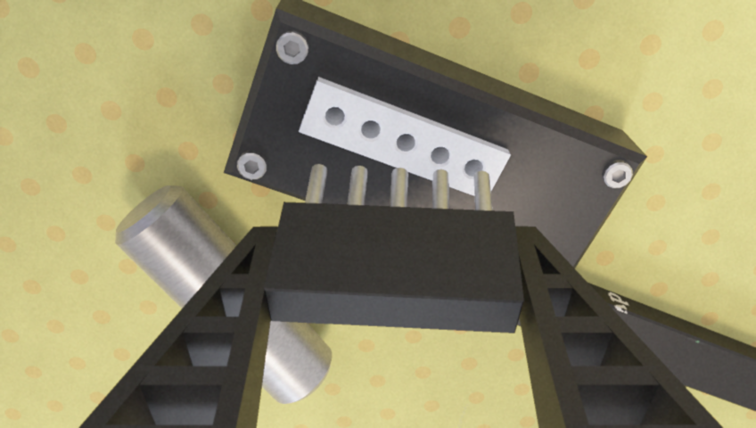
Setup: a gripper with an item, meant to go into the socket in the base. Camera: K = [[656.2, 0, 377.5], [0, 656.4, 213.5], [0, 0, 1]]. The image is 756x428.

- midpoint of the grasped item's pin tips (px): [400, 173]
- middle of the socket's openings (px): [406, 143]
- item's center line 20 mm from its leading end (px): [395, 250]
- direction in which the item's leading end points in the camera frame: [0.06, -0.72, 0.69]
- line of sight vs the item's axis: 42.7 degrees
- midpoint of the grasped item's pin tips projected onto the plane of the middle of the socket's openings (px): [397, 150]
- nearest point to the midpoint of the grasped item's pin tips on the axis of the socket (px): [409, 166]
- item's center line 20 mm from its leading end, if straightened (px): [405, 223]
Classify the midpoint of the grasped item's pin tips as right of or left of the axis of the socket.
left
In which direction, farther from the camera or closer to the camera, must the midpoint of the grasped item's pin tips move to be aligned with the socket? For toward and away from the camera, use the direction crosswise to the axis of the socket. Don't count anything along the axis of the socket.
closer
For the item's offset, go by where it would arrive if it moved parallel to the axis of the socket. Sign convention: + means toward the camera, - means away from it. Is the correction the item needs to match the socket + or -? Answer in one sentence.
The correction is +.
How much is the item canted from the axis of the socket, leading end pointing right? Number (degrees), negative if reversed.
6.5
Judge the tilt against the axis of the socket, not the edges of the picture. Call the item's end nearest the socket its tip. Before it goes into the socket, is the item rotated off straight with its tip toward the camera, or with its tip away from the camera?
It's rotated with its tip toward the camera.
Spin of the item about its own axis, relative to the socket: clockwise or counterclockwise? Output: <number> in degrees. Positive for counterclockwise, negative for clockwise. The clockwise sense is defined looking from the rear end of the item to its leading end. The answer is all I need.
21.7
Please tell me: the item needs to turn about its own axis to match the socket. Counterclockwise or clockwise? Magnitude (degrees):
21.7 degrees clockwise
